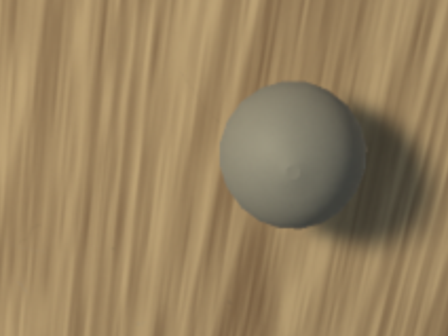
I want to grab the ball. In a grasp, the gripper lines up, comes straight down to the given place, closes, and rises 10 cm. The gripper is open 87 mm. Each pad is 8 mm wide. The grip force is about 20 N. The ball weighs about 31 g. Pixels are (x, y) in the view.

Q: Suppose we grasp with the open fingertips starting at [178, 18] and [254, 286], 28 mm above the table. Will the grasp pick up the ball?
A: No
